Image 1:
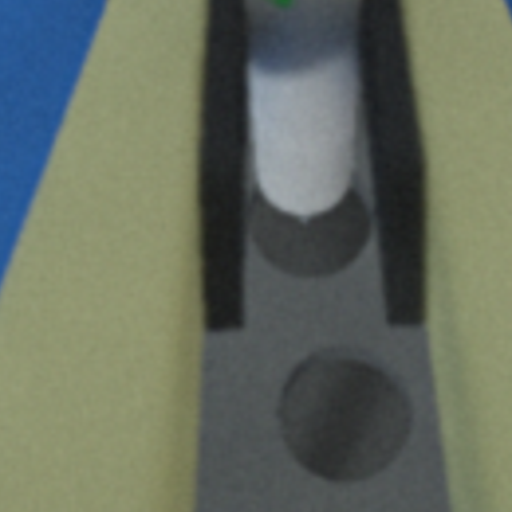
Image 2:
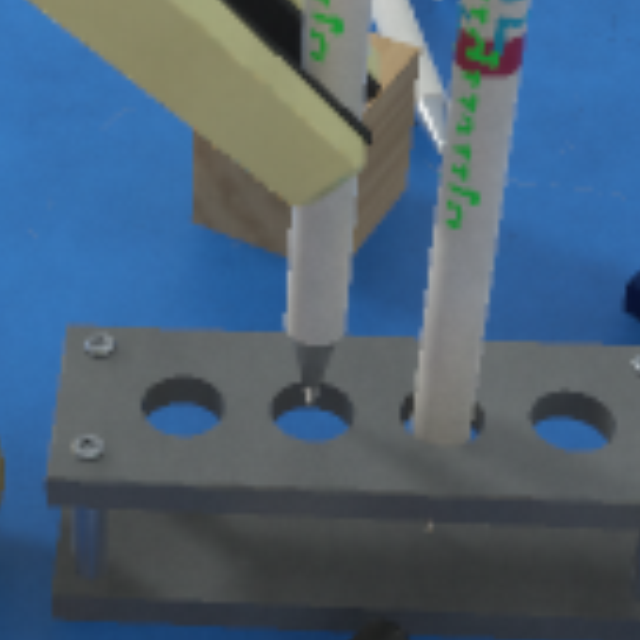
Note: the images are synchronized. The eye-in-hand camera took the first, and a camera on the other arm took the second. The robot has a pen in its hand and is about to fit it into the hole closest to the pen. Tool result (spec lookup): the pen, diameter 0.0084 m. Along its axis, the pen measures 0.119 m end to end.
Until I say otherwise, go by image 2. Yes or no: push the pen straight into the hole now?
Yes. It's lined up and straight, so slide it straight in.
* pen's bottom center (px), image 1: (304, 216)
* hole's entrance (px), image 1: (310, 214)
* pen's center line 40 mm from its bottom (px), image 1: (303, 68)
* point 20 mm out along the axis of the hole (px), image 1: (310, 148)
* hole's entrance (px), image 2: (312, 410)
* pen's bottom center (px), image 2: (310, 402)
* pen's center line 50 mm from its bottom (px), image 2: (329, 123)
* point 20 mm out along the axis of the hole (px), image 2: (319, 307)
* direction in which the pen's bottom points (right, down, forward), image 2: [0.00, 0.81, 0.58]
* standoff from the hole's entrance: 1.0 mm
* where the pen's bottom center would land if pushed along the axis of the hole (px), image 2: (309, 407)
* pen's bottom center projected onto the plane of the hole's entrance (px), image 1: (304, 220)
